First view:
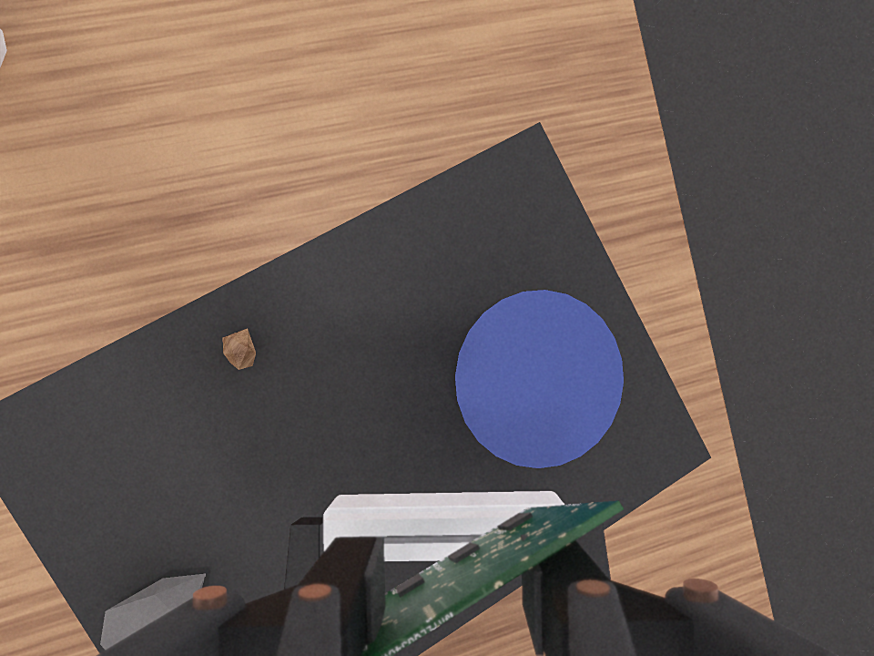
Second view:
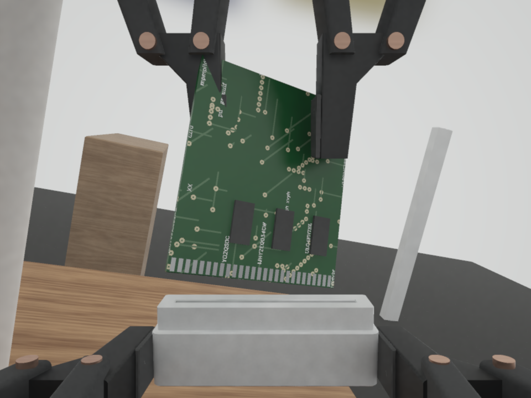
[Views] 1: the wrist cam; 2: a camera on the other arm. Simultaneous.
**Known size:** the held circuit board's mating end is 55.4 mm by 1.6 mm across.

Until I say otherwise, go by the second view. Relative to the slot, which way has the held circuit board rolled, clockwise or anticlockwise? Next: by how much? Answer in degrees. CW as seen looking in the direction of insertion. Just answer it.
27 deg anticlockwise
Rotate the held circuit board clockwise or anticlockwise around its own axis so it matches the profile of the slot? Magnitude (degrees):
27 deg clockwise
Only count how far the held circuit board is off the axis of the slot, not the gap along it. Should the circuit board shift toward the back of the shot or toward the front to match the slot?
Toward the back
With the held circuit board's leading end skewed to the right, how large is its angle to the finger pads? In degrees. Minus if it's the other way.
-7
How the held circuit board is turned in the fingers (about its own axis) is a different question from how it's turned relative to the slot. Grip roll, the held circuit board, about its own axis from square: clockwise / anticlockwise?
anticlockwise
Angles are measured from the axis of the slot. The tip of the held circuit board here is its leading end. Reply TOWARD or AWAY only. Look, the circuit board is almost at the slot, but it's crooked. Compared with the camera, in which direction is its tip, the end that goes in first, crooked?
TOWARD
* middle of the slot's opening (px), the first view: (445, 539)
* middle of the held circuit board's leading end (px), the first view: (436, 565)
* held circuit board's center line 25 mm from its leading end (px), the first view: (449, 574)
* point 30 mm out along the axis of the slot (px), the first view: (445, 580)
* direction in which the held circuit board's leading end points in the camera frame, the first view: [-0.10, 0.29, 0.95]
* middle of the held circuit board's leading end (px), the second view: (257, 280)
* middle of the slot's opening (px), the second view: (265, 300)
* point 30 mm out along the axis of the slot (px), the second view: (265, 205)
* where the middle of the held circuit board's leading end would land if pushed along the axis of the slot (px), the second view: (257, 306)
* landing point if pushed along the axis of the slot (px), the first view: (437, 555)
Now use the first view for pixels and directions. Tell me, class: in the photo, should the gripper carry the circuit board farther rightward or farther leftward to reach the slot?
It should carry it farther rightward.
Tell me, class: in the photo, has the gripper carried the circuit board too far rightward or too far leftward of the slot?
It has carried it too far leftward.
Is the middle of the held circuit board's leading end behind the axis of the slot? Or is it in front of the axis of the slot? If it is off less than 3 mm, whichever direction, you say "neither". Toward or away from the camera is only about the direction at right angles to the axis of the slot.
behind
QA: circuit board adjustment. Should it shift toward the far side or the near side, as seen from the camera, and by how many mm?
Near side, 4.4 mm
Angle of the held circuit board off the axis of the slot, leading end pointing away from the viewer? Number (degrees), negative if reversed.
15
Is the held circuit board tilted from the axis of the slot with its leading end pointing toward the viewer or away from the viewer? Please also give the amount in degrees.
15 deg away
